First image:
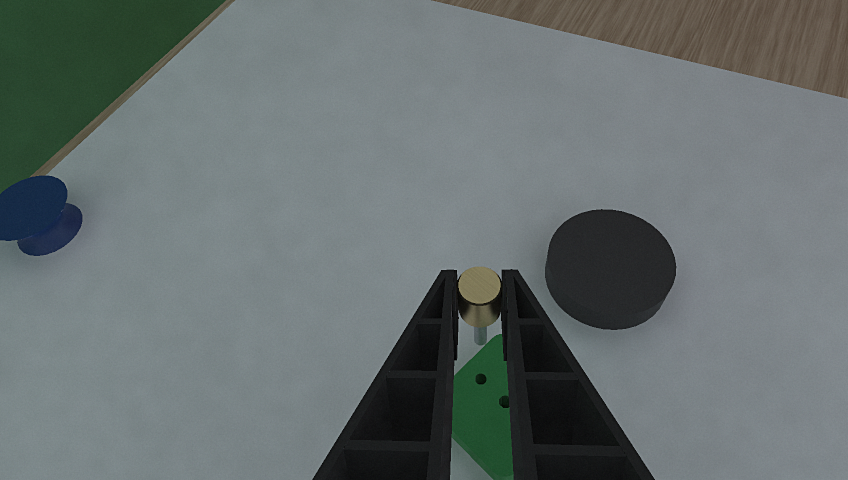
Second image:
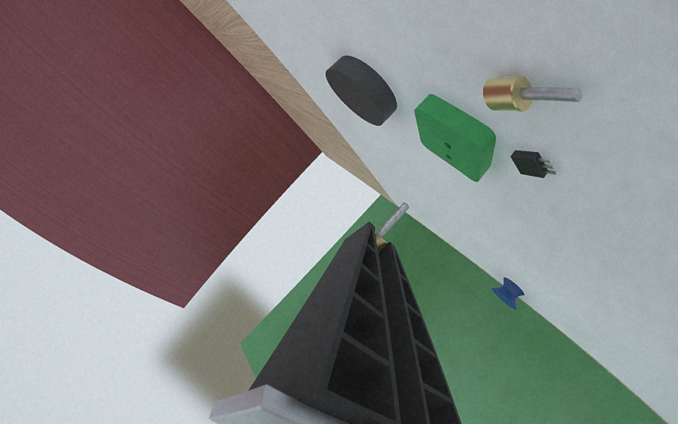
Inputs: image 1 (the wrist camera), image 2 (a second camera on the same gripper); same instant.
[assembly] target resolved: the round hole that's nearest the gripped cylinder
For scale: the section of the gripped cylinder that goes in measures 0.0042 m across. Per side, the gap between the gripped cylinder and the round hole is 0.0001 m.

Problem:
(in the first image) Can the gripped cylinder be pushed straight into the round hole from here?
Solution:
Yes. It's lined up and straight, so push it straight in.
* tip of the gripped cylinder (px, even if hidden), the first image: (480, 340)
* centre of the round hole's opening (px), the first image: (480, 379)
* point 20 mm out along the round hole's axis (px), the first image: (480, 359)
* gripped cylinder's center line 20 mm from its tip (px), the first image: (479, 313)
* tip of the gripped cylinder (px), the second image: (407, 204)
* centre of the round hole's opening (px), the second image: (448, 157)
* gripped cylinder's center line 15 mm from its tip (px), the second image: (388, 224)
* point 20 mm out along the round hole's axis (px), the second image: (426, 182)
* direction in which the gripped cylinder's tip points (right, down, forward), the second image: [0.68, -0.73, 0.01]
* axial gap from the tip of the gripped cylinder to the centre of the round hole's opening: 37 mm
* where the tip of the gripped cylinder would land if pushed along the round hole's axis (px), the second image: (448, 157)
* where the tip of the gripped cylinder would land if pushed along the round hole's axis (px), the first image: (480, 379)
